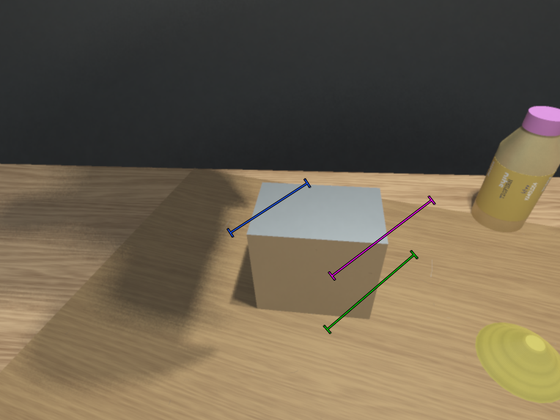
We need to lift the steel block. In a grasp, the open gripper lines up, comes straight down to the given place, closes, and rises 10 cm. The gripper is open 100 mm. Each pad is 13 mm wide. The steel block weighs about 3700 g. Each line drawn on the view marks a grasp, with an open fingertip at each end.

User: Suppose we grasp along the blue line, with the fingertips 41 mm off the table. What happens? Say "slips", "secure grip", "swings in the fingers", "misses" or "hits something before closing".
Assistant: misses
